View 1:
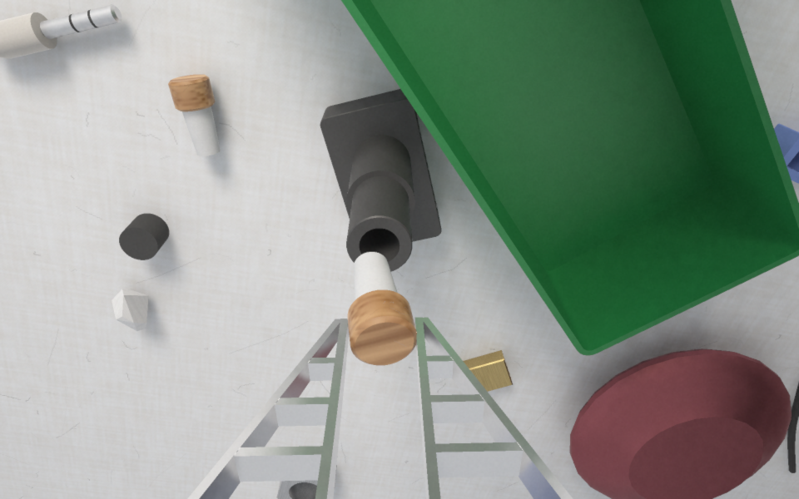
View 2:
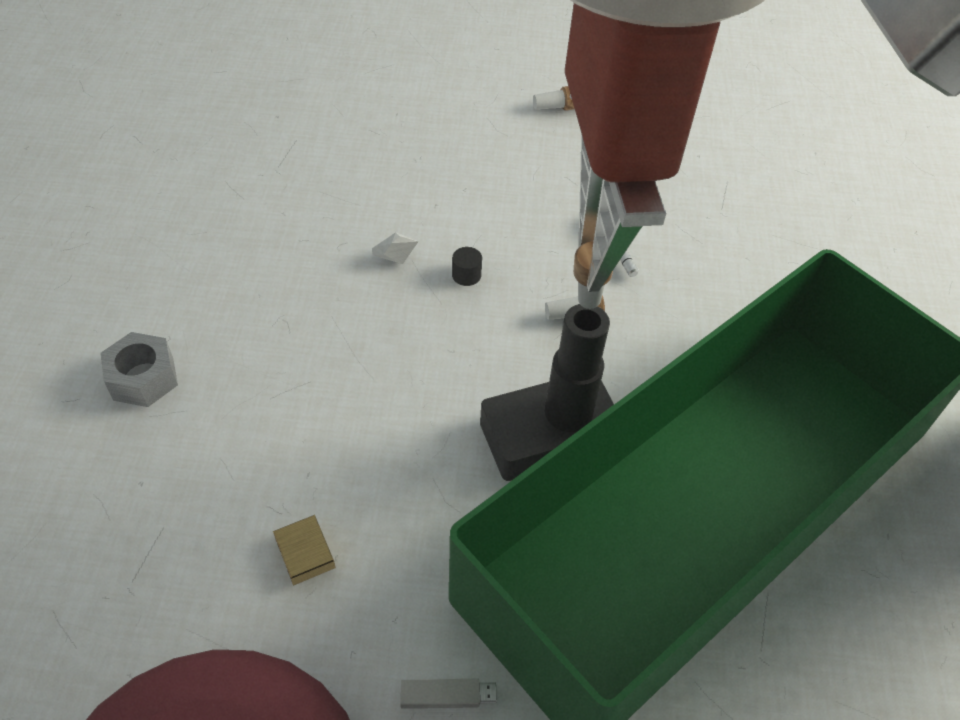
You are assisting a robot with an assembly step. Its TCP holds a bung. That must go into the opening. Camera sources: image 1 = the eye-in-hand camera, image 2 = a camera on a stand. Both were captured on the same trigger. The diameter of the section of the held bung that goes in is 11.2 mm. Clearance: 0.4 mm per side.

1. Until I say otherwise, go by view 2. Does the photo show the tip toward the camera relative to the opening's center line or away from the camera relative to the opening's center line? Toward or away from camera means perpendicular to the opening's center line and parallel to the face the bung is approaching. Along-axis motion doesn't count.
Away
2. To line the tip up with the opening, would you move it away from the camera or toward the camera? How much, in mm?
Toward, 2.1 mm
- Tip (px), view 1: [370, 266]
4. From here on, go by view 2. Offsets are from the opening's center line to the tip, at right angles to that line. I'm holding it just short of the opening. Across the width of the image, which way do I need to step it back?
To the right.
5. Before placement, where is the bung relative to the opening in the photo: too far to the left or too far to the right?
It's too far to the left.
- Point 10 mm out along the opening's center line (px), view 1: [378, 263]
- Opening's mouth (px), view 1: [379, 246]
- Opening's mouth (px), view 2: [587, 320]
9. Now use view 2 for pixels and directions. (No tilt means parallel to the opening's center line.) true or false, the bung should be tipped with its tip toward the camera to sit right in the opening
true
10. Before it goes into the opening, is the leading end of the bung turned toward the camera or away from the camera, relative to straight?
away
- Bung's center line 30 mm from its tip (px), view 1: [384, 342]
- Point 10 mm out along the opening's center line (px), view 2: [590, 304]
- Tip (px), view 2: [589, 299]
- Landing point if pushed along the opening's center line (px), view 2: [586, 316]
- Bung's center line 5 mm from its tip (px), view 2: [590, 292]
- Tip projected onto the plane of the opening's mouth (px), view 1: [371, 246]
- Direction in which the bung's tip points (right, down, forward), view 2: [0.04, 0.49, 0.87]
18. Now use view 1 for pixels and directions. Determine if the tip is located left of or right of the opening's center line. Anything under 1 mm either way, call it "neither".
Left
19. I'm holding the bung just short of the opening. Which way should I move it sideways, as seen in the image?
Right.
